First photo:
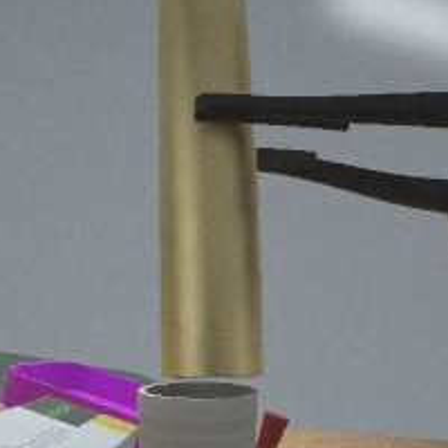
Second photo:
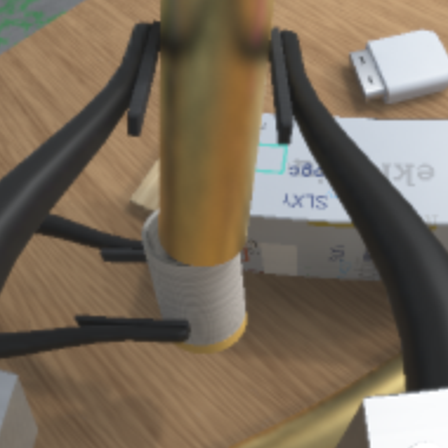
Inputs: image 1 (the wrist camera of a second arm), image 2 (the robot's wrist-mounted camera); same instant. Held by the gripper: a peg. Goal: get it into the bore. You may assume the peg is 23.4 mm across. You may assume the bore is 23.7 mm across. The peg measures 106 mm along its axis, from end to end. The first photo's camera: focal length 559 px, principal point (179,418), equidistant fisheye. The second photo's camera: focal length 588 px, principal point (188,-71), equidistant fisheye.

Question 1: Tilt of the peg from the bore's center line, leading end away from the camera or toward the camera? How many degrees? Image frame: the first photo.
toward, 8°
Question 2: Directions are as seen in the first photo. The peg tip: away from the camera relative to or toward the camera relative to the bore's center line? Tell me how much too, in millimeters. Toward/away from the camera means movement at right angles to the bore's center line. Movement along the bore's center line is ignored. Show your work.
The first photo: leading end at (212,376), bore at (197,389)
The second photo: leading end at (202,234), bore at (189,230)
Let g be the gap along the axis, d the offset away from the first photo's camera, and s the offset to the right in the first photo
s ≈ 3.3 mm
In the first photo it looks 2.9 mm out along the axis: 0.99 g + 0.15 d = 2.9
In the second photo it looks 3.3 mm across the axis (right is positive): 0.96 d - 0.29 s = 3.3
Solving: g = 2.3 mm, d = 4.4 mm
Answer: away, 4.4 mm
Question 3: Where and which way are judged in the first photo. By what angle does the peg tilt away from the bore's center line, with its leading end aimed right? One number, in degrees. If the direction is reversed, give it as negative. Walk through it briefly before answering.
Leading end at (212,376)
50 mm back along its center line: (207,169)
If it were straight, that would be at (213,159)
The difference has a component of 5.0 px left
At about 4.31 px/mm, that's 5.0 / 4.31 = 1.2 mm
Its tail end leans asin(1.2 / 50) = 1° that way, so its leading end points right
Answer: +1
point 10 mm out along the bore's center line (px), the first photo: (198,344)
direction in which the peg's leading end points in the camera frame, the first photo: [0.02, 1.00, 0.06]
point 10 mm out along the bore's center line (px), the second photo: (185,205)
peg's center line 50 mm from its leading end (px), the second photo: (212,80)
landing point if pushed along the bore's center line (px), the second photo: (203,239)
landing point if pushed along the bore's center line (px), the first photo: (212,386)
